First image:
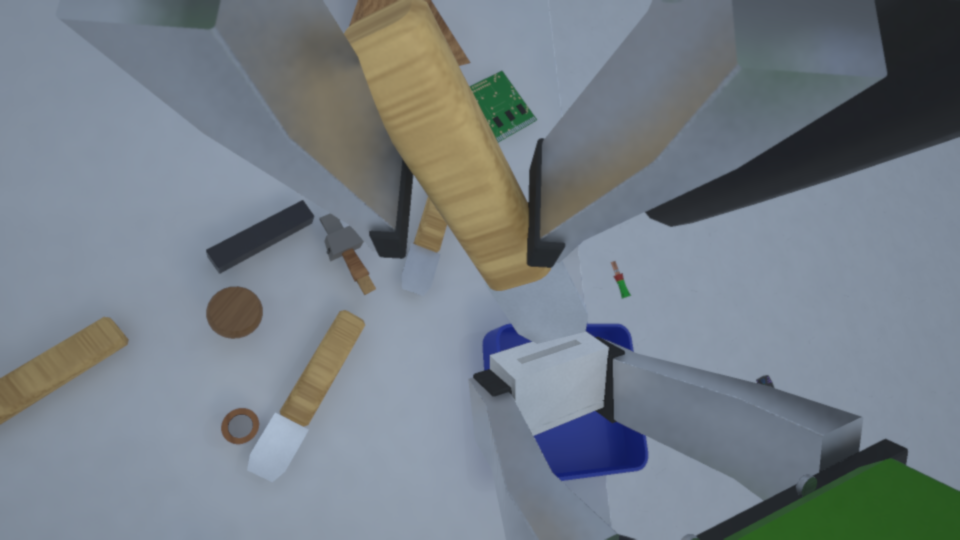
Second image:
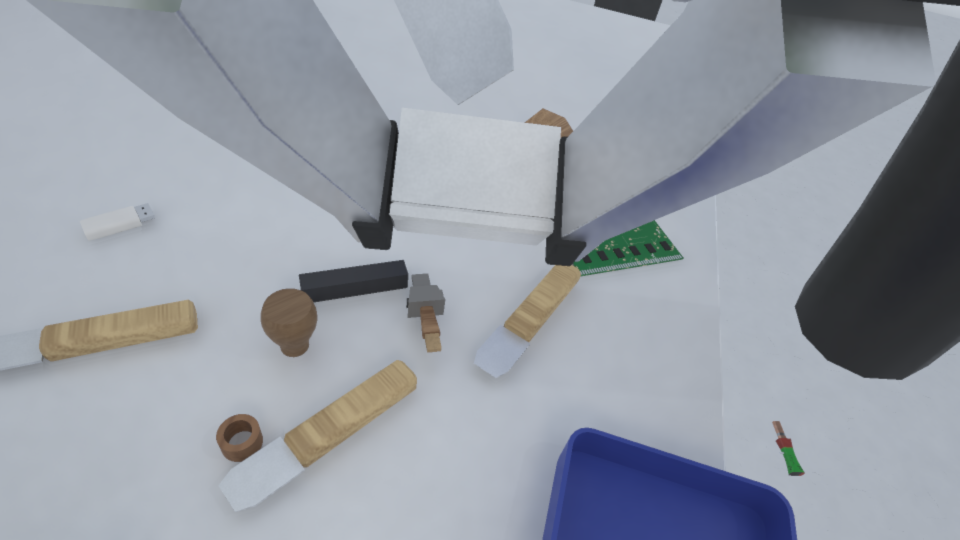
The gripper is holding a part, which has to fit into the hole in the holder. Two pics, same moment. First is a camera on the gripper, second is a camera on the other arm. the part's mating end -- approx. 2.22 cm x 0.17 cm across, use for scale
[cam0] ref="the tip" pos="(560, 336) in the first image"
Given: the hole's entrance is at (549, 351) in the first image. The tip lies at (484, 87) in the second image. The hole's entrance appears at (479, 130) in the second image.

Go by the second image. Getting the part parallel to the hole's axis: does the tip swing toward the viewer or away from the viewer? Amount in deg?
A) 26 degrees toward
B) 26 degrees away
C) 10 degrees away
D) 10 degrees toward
D
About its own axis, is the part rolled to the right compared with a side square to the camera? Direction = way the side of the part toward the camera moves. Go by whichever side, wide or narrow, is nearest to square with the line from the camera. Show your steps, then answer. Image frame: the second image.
Across its tip, its midline runs from (458, 104) to (513, 70)
Square to the camera, that would run from (454, 103) to (515, 71)
So it's rolled about 21° to the left
So: no
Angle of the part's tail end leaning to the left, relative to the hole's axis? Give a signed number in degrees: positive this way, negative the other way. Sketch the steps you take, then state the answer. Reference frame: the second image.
Tip at (484, 87)
10 mm back along its center line: (466, 47)
If it were straight, that would be at (488, 47)
The difference has a component of 22.1 px to the left
At about 4.32 px/mm, that's 22.1 / 4.32 = 5.1 mm
Its tail end leans asin(5.1 / 10) = 31° that way, so its tip points to the right
So: 31
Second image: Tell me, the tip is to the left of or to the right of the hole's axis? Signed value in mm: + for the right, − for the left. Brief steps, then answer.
Tip at (484, 87), hole at (479, 130)
Gap along the axis ≈ 8.2 mm
Pushed straight in, it lands at (481, 121)
Its miss has a component of 1.5 px to the right
Scale that way ≈ 4.28 px/mm
Offset = 1.5 / 4.28 = 0.4 mm
So: 0.4
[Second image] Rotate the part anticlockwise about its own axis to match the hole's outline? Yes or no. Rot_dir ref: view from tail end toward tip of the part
yes
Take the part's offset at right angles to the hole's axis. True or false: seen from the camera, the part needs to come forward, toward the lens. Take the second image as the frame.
False
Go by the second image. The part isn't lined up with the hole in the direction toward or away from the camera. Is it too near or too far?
Too near
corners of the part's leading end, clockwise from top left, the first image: (536, 341), (584, 329), (585, 332), (537, 343)
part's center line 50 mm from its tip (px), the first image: (497, 229)
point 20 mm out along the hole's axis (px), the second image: (486, 51)
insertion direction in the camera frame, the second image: [-0.09, 0.99, -0.12]
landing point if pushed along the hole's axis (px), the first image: (559, 359)
